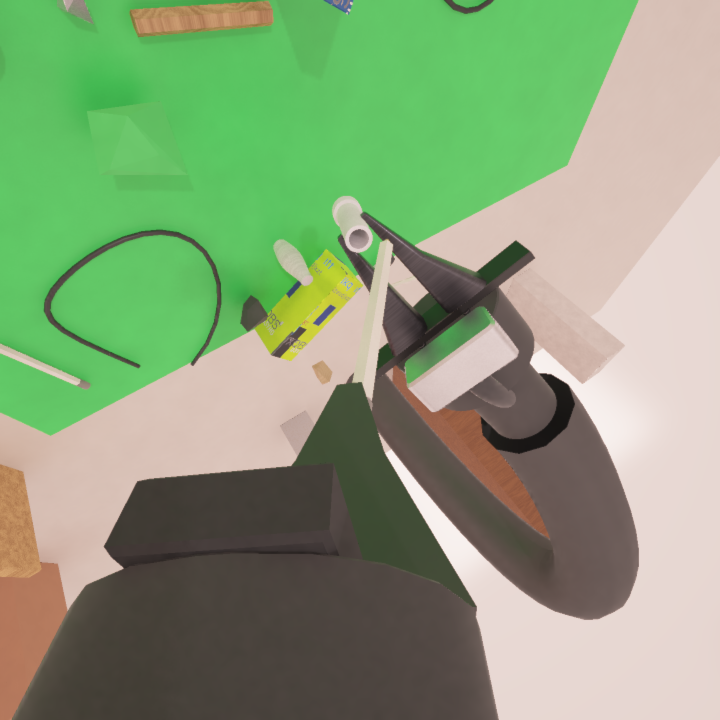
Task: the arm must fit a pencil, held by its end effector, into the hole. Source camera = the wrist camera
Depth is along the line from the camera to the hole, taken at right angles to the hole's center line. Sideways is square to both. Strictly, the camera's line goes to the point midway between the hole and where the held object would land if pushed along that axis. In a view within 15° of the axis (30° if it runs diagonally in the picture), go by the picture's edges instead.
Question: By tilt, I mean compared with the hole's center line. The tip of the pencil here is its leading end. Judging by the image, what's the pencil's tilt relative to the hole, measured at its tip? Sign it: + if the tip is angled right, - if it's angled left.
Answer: 15°

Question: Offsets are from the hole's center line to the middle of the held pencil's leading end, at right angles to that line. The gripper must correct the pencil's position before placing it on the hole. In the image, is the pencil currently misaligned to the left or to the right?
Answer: To the right

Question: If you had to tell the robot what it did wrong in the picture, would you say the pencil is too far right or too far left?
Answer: I'd say it's too far right.

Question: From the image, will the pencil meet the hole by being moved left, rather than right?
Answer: Yes
